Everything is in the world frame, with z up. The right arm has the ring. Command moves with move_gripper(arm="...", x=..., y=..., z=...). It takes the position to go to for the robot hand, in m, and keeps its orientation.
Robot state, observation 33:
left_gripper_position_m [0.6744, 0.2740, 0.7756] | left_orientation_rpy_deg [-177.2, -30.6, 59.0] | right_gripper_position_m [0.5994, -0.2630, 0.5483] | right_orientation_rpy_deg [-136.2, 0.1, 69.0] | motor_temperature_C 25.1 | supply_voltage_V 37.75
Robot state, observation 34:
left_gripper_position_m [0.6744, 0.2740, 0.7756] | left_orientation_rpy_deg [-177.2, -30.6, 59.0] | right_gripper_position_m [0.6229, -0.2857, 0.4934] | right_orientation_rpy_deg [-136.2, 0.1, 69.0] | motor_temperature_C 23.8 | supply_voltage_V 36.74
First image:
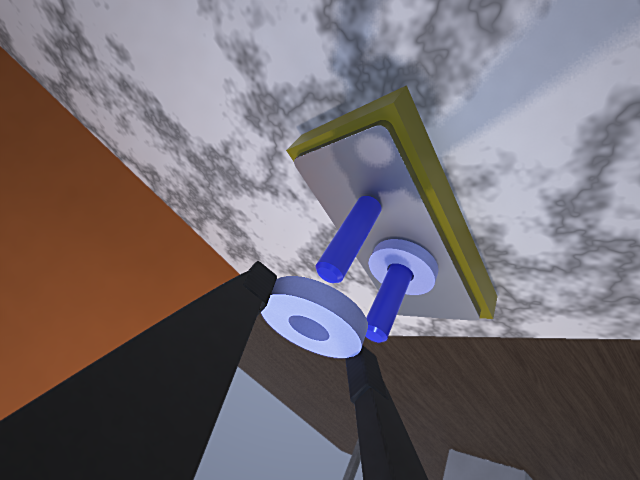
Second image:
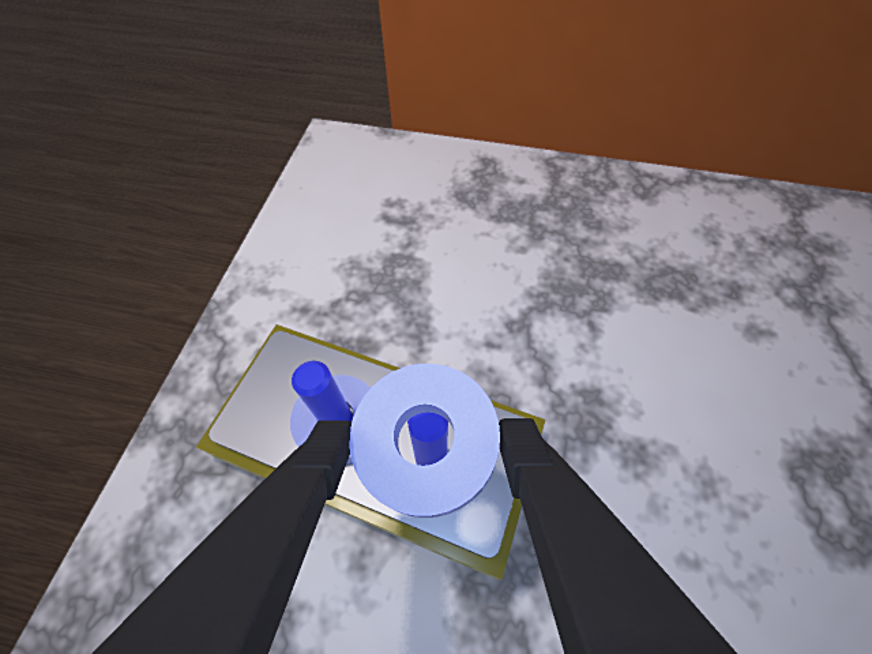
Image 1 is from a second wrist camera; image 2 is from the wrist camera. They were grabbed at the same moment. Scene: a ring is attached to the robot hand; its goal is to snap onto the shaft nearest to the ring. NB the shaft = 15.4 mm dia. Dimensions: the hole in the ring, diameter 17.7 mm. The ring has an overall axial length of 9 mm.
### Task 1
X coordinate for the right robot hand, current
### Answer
0.6229 m

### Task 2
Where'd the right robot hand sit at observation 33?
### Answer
[0.5994, -0.2630, 0.5483]

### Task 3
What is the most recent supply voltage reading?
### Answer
36.74 V
